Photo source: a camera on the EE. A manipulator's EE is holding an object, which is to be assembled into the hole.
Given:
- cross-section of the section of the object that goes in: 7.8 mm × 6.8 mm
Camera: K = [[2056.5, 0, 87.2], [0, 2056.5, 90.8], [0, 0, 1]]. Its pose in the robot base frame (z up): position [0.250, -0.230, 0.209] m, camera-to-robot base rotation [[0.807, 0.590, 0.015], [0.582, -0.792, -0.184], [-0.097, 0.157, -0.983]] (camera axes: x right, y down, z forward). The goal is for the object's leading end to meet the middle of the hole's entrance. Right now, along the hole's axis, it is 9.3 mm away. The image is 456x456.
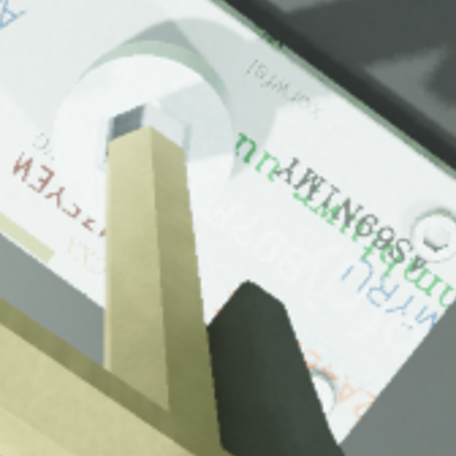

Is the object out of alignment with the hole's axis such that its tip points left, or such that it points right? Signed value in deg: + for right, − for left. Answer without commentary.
-5.0
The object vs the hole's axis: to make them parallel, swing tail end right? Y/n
No
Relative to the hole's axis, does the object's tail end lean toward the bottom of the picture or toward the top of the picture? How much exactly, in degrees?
Down, 6.4 deg
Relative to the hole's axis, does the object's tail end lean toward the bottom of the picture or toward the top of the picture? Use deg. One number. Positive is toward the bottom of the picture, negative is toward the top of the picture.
+6.4
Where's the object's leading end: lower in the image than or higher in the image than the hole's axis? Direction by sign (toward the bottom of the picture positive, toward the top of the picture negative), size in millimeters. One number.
0.0
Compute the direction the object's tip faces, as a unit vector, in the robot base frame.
[-0.14, 0.04, -0.99]
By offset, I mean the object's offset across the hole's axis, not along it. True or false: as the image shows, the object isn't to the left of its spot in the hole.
True
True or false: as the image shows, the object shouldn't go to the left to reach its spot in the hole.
False
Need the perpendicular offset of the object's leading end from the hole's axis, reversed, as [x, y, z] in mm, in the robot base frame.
[-0.6, -0.5, 0.0]
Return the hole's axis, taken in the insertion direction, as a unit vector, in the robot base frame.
[0.00, 0.00, -1.00]
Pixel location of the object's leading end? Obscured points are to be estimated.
(144,164)
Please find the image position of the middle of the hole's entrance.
(143,145)
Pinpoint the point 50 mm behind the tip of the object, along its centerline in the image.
(157,390)
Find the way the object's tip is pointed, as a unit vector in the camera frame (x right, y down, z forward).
[0.01, -0.27, 0.96]
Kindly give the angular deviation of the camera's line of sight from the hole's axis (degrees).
11.3 deg
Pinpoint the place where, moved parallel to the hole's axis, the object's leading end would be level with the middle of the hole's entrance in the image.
(151,145)
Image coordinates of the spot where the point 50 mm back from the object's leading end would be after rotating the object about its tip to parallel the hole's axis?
(91,309)
